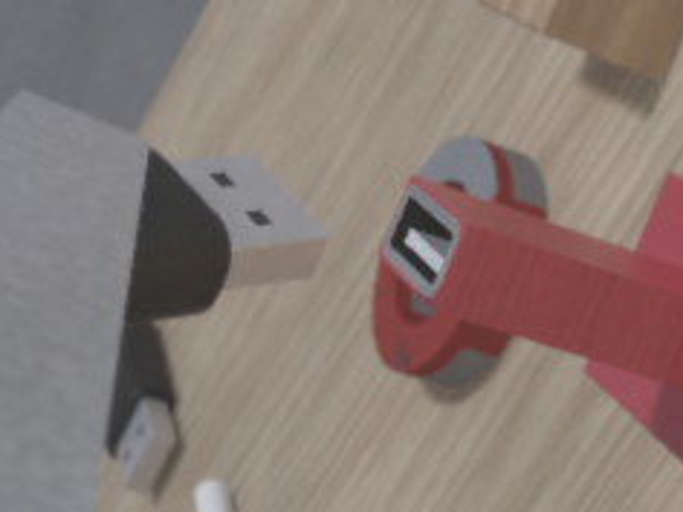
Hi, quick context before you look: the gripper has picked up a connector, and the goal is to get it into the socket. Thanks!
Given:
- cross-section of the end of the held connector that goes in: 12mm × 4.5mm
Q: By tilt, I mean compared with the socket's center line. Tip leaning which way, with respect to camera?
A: Away from the camera.

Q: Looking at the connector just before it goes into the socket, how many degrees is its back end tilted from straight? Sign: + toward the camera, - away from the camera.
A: +25°

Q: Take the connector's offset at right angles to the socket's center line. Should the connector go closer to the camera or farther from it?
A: Farther

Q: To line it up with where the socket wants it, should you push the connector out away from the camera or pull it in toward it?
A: Push out

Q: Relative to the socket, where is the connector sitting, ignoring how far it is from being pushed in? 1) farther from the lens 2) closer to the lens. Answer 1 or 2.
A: 2

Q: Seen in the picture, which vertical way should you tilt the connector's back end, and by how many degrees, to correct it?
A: Up, 18°

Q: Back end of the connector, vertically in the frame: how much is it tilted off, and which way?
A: 18°, down

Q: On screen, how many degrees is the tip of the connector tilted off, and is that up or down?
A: 18°, up

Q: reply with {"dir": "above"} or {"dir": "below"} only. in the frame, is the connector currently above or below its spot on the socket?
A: {"dir": "below"}

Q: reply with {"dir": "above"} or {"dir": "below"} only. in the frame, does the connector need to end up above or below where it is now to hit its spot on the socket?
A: {"dir": "above"}

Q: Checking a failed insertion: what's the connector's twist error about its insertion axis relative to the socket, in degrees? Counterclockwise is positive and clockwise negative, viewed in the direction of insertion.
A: -17°

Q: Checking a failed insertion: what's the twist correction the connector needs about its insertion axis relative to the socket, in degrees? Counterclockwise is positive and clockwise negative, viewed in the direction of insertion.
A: 17°

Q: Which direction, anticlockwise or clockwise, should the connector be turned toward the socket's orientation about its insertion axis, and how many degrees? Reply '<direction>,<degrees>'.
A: anticlockwise,17
